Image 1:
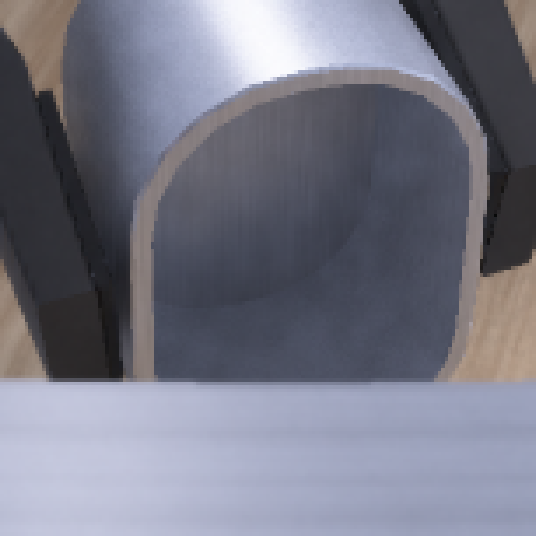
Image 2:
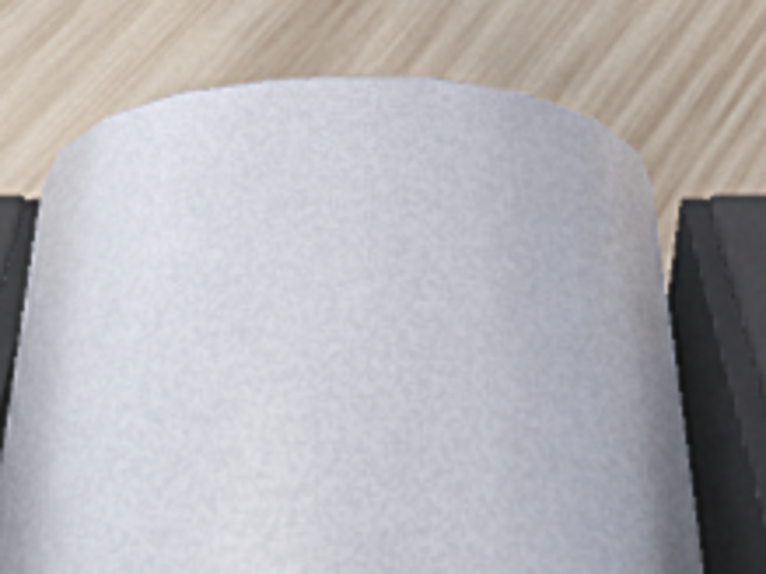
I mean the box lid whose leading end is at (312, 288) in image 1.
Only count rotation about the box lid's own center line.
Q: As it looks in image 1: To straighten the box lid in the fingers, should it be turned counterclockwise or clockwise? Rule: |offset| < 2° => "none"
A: Counterclockwise
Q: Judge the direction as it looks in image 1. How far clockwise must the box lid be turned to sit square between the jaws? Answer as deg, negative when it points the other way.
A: -7
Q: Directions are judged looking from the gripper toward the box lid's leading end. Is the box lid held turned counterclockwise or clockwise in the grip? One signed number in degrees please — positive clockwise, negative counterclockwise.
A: -7
